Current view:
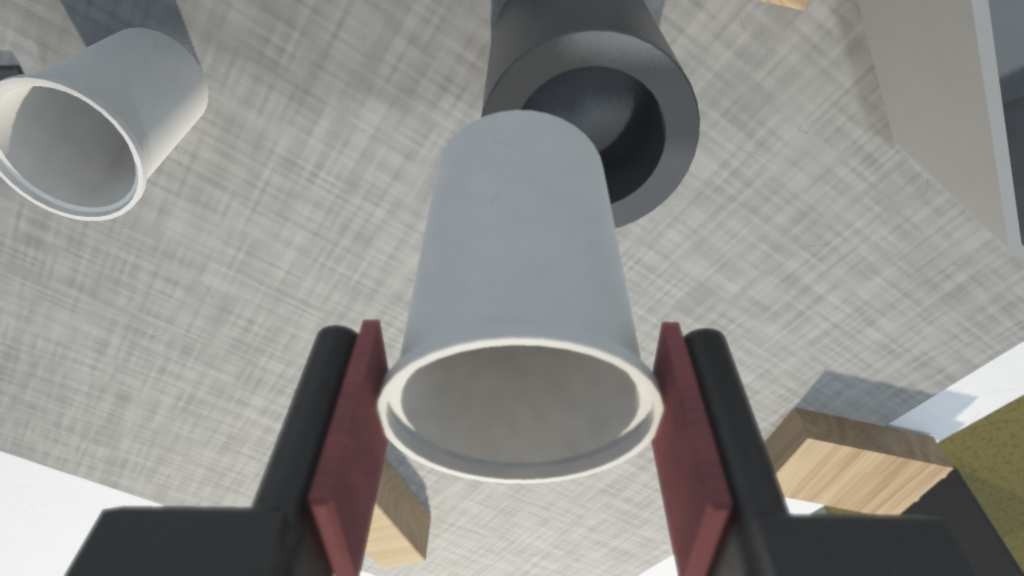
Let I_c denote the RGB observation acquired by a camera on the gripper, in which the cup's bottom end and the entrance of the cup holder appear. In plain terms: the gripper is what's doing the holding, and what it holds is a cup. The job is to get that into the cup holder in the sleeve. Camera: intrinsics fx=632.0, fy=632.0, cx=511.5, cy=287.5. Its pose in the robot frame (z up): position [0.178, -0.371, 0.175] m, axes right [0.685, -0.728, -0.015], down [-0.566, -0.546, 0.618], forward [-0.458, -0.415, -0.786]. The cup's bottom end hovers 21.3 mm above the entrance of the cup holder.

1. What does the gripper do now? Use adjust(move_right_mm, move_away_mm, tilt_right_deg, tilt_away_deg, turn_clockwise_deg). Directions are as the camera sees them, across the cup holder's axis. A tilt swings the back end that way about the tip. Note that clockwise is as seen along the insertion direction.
adjust(13.3, 4.2, 1, -11, 0)
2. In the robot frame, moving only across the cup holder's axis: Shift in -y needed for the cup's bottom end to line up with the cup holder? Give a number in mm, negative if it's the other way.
11.8
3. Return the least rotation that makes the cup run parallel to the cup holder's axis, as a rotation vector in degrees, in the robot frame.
[-8, 7, 0]
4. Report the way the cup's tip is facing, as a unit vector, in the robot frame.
[0.13, 0.13, -0.98]
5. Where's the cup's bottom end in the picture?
[519, 182]
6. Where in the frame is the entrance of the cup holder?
[588, 142]
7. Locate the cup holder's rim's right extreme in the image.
[666, 134]
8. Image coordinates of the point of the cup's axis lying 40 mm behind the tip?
[519, 378]
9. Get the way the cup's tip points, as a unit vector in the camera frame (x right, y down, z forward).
[0.01, -0.75, 0.66]
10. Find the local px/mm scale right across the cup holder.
5.0
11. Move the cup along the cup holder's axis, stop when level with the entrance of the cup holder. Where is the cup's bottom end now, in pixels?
[520, 130]
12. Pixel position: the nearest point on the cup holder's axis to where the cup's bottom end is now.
[598, 195]
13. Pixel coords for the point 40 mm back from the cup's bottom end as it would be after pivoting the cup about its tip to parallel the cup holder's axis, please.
[518, 340]
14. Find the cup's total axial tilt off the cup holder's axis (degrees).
11 degrees
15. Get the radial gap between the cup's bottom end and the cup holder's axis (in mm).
14.0 mm
